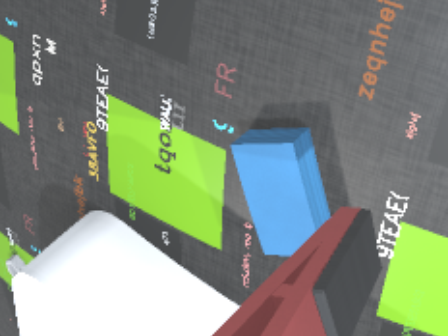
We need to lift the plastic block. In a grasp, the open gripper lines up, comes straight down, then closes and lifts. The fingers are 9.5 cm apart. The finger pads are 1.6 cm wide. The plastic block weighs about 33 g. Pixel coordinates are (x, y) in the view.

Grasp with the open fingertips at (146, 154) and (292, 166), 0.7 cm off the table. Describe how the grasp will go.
A finger hits the plastic block on the way in.
